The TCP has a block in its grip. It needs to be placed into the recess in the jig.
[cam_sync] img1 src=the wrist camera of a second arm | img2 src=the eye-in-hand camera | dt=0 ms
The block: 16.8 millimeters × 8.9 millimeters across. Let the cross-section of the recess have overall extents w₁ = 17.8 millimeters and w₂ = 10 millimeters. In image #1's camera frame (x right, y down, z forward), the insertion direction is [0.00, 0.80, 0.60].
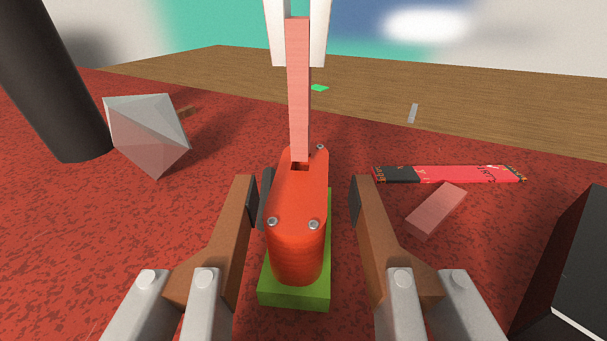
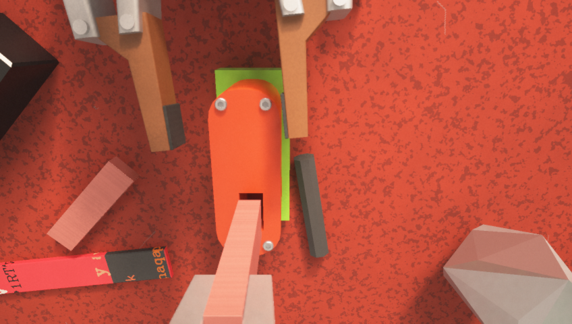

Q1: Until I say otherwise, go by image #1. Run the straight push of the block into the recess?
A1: Yes. It's lined up and straight, so guide it straight in.
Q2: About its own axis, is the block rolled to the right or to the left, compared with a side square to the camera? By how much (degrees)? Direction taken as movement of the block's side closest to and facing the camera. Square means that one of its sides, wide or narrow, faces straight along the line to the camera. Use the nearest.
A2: 7° left
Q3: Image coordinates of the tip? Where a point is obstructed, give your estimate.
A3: [301, 153]
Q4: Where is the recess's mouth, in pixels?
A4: [301, 161]
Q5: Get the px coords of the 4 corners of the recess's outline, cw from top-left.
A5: [294, 152], [311, 153], [308, 171], [290, 170]
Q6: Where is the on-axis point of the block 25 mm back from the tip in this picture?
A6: [300, 110]
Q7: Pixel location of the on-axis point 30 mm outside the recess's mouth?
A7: [300, 111]
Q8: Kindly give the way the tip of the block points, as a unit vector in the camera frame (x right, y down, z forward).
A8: [0.00, 0.80, 0.60]
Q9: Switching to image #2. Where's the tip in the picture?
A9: [250, 218]
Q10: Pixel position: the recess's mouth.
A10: [251, 212]
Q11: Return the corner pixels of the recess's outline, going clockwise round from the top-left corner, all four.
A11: [238, 193], [262, 193], [263, 230], [240, 230]
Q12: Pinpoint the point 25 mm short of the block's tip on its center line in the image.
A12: [243, 253]
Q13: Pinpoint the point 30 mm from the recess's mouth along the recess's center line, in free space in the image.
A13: [243, 252]
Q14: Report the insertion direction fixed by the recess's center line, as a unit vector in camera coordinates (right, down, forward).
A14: [0.00, -0.33, 0.95]
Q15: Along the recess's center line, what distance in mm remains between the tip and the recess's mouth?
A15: 5.5 mm
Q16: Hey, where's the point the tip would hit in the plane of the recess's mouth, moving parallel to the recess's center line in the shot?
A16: [251, 212]
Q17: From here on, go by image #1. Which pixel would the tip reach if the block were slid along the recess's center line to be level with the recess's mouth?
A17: [301, 161]
